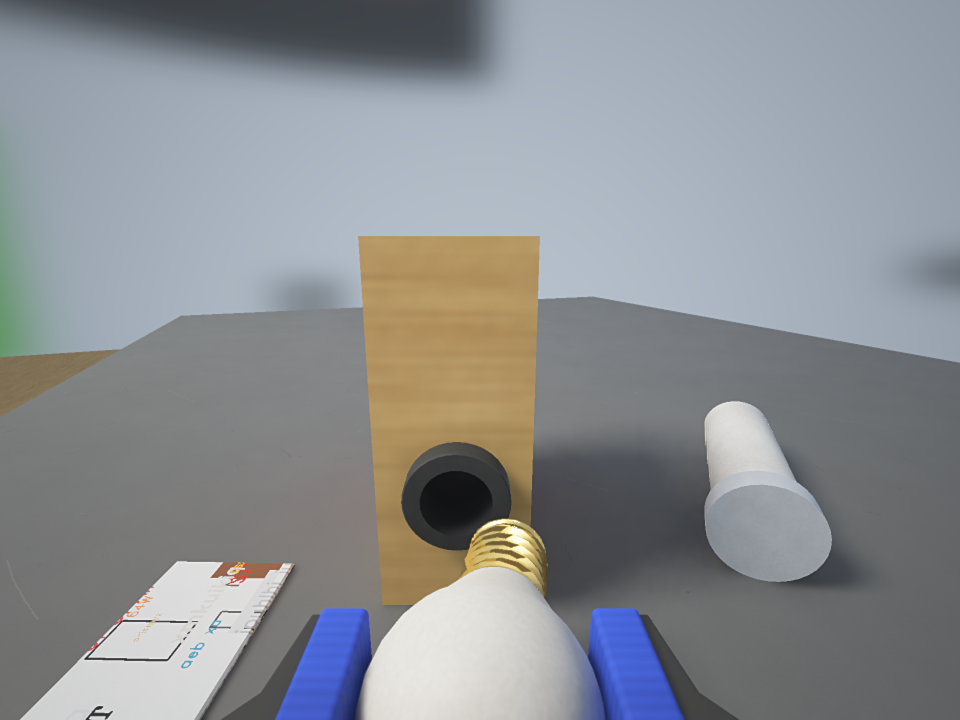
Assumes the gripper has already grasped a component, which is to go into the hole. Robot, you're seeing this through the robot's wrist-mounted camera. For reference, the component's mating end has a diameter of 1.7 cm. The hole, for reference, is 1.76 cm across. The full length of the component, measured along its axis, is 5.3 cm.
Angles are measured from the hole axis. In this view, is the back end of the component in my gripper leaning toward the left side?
Yes
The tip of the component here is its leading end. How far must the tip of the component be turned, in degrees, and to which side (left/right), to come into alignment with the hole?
9 degrees, left
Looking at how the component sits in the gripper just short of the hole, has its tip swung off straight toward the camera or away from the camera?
Its tip has swung 4° away from the camera.
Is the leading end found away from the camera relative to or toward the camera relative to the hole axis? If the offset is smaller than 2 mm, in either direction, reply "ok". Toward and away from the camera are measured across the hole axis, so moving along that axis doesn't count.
Away
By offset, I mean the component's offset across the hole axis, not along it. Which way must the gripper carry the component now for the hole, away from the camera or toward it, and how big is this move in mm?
Toward the camera, 4.3 mm.
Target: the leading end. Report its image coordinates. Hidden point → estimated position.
[508, 552]
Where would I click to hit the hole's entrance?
[456, 504]
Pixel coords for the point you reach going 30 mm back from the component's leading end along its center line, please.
[487, 672]
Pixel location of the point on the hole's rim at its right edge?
[492, 503]
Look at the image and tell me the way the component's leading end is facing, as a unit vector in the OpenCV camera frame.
[0.16, -0.18, 0.97]
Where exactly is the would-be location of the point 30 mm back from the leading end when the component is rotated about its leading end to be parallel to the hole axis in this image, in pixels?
[520, 686]
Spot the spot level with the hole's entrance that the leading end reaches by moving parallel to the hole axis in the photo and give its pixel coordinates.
[505, 519]
